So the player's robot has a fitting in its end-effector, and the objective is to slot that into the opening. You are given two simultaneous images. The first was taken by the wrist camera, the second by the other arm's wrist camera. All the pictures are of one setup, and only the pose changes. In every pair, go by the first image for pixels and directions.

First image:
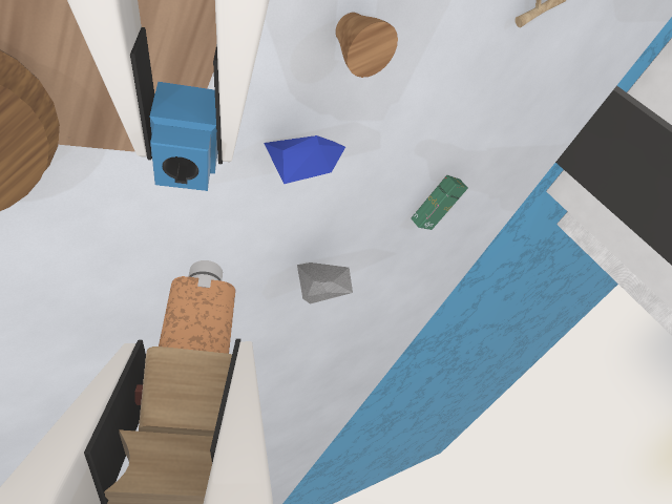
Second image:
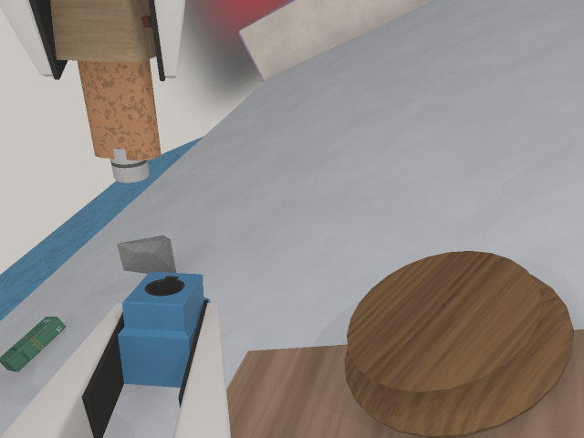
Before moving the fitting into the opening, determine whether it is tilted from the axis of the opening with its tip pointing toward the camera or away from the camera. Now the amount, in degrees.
Away, 9 deg
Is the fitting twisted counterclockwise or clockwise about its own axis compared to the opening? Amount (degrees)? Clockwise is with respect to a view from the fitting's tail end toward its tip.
Clockwise, 3 deg
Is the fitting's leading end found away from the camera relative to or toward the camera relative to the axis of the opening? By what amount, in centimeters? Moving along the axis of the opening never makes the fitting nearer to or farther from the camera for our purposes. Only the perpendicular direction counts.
Away, 0.91 cm
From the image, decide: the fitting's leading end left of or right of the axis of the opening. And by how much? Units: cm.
Right, 1.20 cm

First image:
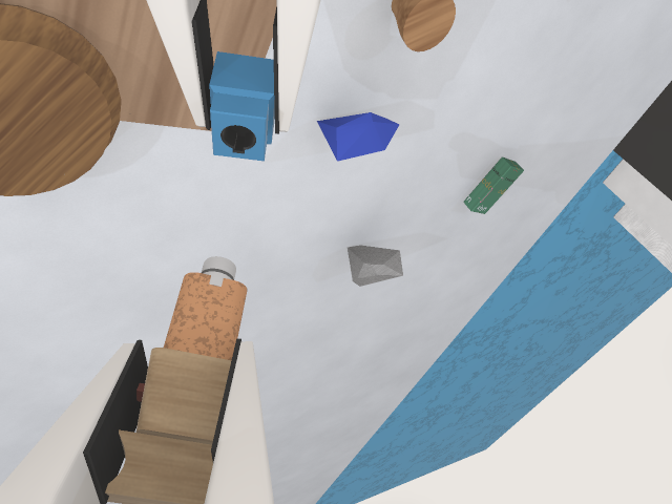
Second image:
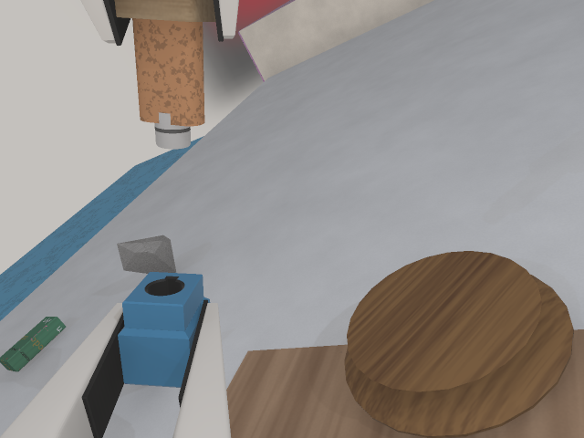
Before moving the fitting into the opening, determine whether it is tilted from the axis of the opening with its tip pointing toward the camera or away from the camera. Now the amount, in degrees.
Away, 5 deg
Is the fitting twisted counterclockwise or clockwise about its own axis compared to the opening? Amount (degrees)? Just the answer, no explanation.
Clockwise, 8 deg
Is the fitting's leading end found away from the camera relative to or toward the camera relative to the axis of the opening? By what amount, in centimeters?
Away, 1.38 cm

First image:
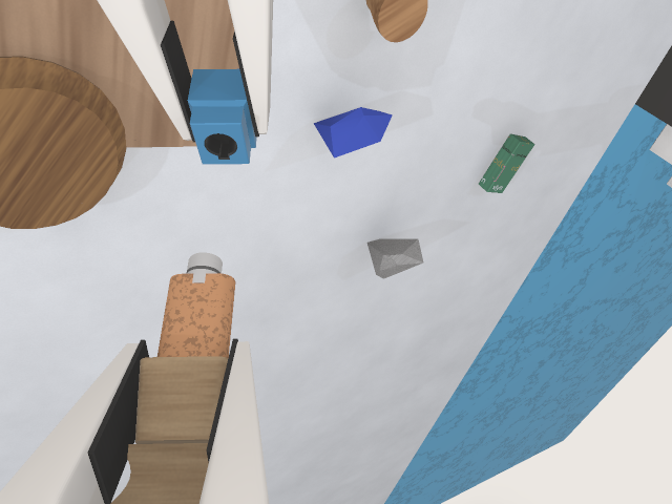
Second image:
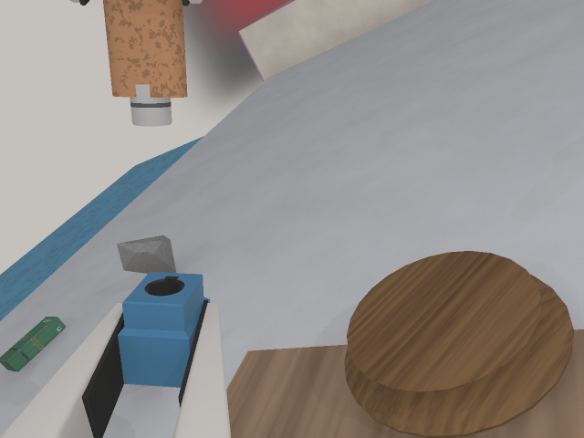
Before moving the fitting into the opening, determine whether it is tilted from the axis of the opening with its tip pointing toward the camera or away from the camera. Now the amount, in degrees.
0 deg
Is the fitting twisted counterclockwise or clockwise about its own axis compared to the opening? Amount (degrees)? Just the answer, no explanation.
0 deg
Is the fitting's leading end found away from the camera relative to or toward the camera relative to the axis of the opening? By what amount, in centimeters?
0.00 cm
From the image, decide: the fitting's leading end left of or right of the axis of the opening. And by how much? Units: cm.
0.00 cm

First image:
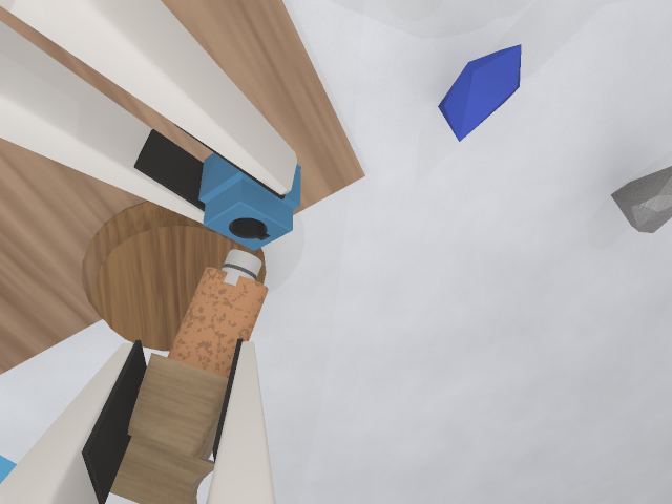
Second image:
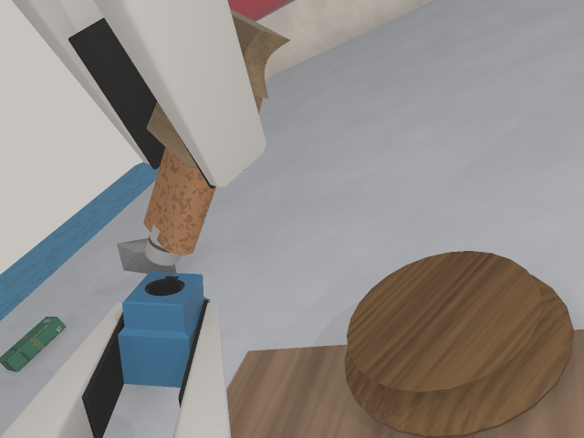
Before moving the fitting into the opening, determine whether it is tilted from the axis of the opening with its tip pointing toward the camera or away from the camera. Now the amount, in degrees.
Toward, 14 deg
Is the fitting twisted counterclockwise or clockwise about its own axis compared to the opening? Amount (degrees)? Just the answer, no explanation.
Clockwise, 42 deg
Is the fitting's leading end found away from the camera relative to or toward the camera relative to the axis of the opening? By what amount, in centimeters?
Toward, 0.01 cm
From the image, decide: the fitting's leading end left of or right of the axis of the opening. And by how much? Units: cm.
Right, 0.01 cm

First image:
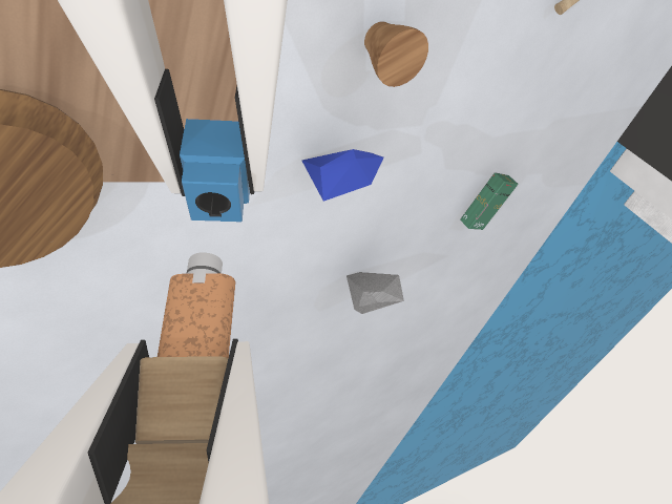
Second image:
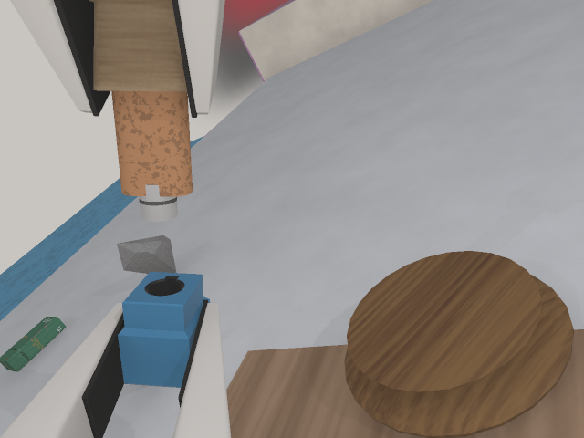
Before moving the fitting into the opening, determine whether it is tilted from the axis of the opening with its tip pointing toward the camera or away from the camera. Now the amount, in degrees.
0 deg
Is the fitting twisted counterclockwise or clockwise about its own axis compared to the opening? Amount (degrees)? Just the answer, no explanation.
Counterclockwise, 5 deg
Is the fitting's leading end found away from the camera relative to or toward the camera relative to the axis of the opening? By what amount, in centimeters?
Away, 0.01 cm
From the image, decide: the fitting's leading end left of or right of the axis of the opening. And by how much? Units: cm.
0.00 cm

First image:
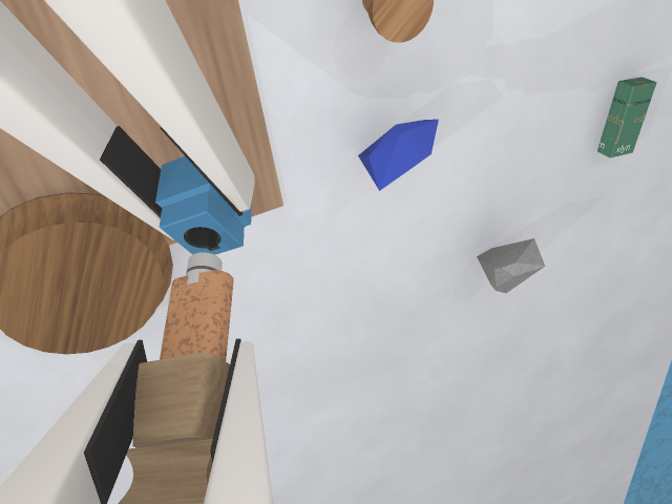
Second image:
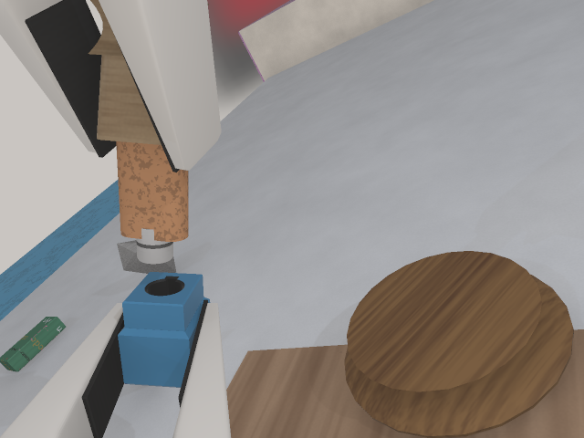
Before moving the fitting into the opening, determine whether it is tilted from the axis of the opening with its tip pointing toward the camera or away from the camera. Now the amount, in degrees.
Toward, 2 deg
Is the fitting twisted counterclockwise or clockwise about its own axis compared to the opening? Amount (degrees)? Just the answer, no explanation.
Clockwise, 2 deg
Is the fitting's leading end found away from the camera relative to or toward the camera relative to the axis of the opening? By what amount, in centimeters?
Toward, 0.13 cm
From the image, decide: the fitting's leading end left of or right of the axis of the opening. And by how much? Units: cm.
Right, 0.15 cm
